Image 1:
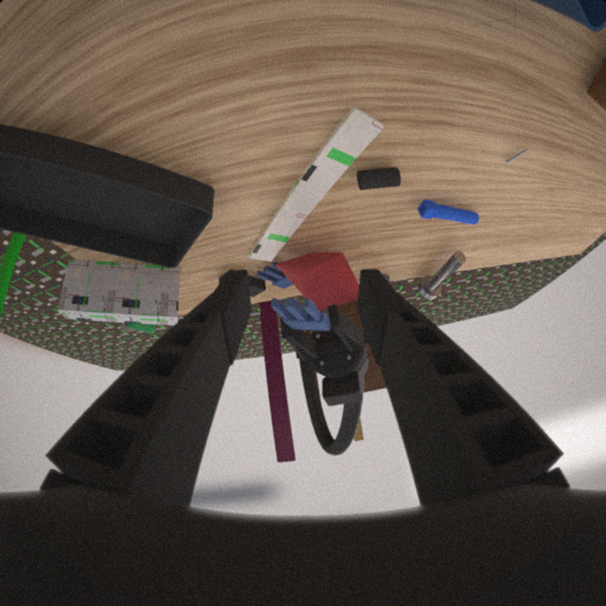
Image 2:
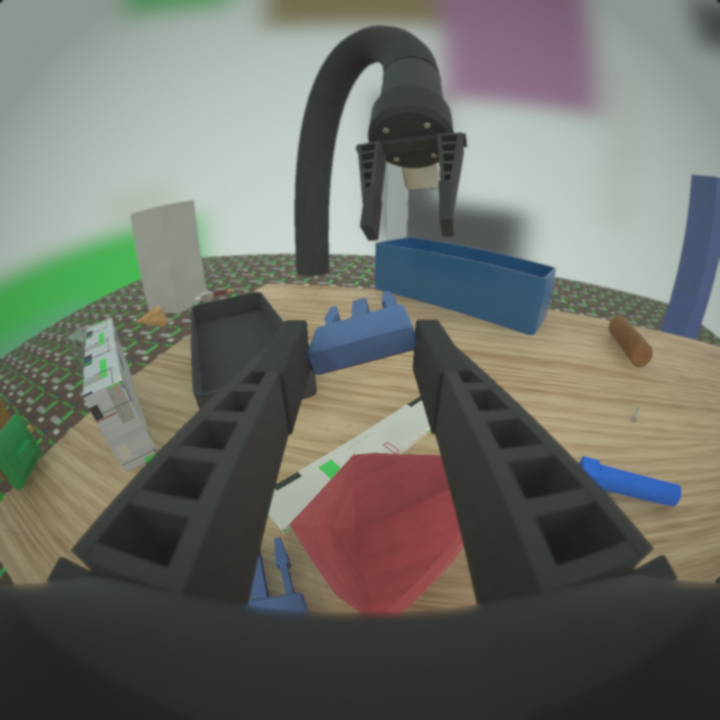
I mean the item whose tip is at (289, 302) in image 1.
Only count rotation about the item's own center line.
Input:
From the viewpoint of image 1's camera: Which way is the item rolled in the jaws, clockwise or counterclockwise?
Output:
Clockwise
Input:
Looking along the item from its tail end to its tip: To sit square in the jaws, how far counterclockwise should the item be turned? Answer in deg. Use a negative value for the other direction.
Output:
-16
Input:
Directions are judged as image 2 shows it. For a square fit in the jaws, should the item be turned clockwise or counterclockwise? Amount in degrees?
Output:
16° clockwise
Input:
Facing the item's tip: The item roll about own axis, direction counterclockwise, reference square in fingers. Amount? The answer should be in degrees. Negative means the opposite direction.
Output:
-16
